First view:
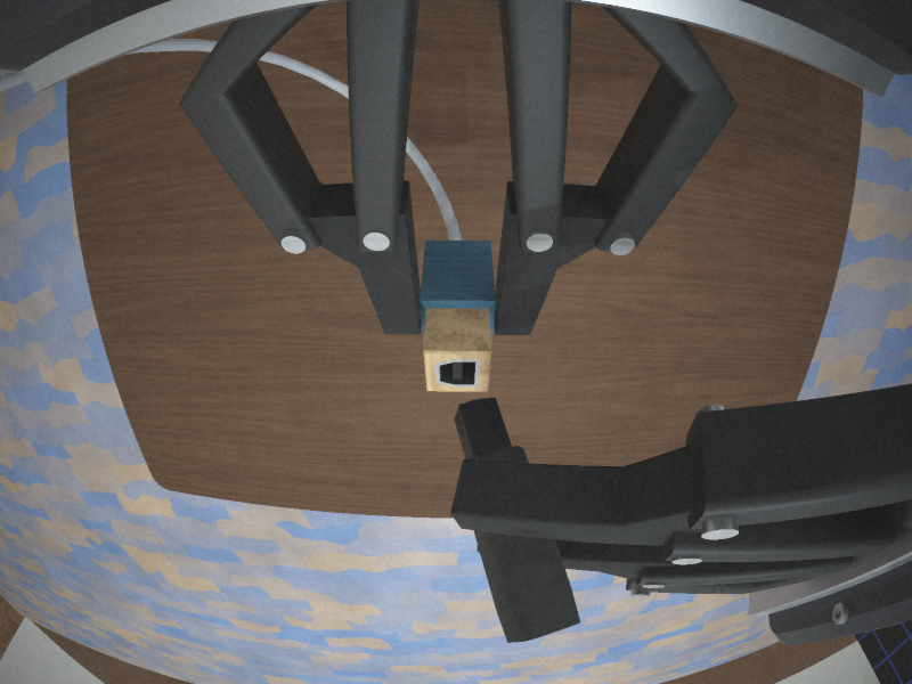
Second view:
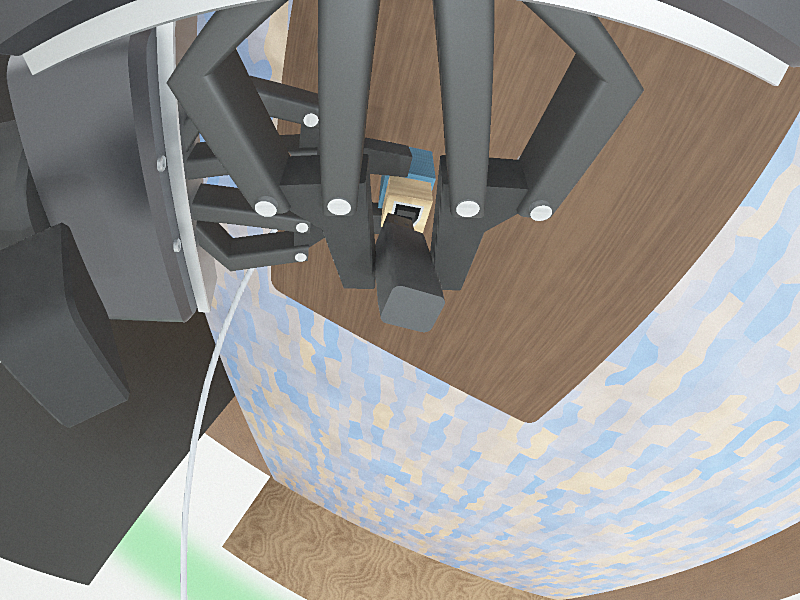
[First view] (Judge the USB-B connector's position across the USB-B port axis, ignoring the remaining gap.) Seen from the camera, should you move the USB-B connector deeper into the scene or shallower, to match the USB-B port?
Deeper
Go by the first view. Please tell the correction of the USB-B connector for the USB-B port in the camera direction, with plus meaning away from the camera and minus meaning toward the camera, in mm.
+4.2 mm
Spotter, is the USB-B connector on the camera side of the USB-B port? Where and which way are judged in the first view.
Yes
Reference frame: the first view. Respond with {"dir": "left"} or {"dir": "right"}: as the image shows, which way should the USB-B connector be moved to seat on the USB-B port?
{"dir": "left"}
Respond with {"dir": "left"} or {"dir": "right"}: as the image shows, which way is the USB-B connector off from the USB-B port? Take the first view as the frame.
{"dir": "right"}
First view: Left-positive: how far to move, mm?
3.4 mm
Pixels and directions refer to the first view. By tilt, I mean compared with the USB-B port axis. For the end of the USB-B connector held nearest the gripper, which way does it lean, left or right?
right
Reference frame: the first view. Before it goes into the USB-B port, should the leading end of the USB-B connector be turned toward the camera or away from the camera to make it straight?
away
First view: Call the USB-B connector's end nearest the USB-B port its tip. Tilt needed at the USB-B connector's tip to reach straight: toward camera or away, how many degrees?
Away, 3.4°
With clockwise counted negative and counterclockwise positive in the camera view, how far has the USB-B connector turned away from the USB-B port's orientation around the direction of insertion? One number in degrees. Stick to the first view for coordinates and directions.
-9.7°
